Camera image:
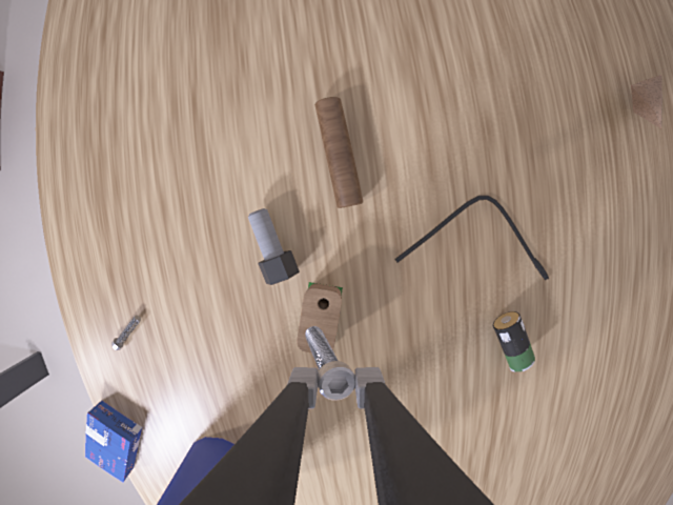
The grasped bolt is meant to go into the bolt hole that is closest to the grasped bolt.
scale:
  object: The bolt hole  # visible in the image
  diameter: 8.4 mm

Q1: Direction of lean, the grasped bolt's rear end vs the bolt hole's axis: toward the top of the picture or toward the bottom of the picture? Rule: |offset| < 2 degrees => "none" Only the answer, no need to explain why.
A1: down
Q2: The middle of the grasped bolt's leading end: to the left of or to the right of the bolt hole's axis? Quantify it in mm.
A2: left, 1.1 mm
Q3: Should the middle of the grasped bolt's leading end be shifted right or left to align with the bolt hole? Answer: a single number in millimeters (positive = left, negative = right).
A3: -1.1
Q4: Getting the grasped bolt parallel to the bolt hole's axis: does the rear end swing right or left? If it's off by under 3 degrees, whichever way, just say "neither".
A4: left
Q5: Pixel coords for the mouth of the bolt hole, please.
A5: (323, 303)
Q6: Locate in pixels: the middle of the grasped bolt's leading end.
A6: (313, 334)
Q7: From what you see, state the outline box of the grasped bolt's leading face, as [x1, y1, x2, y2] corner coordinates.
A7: [305, 326, 322, 341]
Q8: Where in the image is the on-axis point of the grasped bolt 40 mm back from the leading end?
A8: (332, 373)
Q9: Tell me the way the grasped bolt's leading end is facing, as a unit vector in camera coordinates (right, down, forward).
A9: [-0.22, -0.12, 0.97]
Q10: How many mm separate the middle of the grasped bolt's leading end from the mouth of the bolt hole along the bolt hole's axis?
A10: Can't tell exactly from nearly end-on: roughly 70 to 95 mm. A look from the side would settle it.
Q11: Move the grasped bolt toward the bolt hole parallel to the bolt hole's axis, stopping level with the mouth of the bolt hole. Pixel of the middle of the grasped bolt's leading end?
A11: (322, 304)
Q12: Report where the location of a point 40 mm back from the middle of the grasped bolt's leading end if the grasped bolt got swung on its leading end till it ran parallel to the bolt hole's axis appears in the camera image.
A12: (306, 362)
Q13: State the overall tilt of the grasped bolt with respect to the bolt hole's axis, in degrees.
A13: 15 degrees
